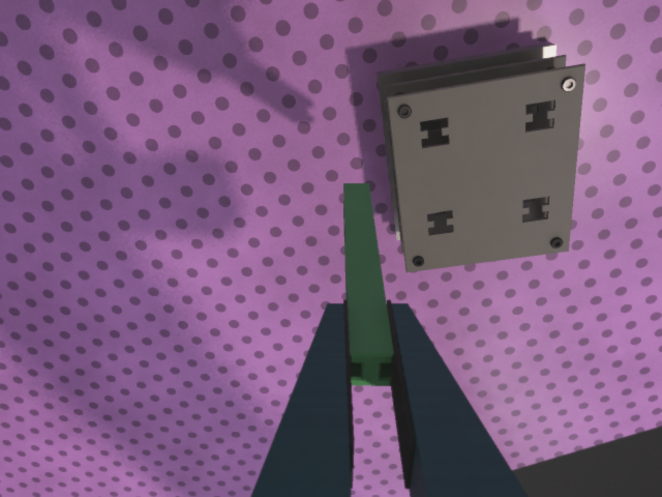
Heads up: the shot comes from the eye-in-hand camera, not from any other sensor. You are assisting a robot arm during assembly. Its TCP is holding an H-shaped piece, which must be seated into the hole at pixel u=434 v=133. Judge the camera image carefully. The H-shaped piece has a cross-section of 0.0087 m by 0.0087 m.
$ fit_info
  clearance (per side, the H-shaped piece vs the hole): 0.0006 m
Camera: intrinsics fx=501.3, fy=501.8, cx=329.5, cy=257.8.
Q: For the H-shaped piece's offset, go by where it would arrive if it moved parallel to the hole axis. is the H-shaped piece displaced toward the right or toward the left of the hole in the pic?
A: toward the left

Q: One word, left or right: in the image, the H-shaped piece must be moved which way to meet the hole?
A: right

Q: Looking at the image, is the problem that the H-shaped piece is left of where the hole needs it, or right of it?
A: It's left of it.

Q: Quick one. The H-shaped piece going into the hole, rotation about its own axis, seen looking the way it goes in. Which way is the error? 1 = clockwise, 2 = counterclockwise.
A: 1

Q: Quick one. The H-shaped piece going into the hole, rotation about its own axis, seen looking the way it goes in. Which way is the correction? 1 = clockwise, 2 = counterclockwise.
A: 2

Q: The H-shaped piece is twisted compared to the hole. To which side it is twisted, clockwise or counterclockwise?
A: Clockwise

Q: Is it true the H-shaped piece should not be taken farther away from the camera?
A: Yes

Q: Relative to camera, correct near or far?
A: Near
